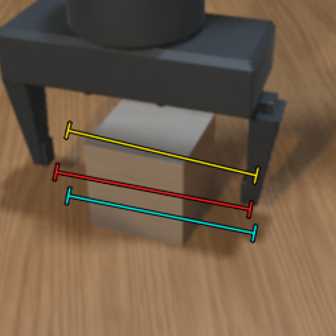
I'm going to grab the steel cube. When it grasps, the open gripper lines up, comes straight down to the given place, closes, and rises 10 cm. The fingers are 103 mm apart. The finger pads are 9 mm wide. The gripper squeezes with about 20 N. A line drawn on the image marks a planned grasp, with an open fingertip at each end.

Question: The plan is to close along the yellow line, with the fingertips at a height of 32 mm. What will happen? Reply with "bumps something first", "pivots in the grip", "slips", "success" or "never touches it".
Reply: success
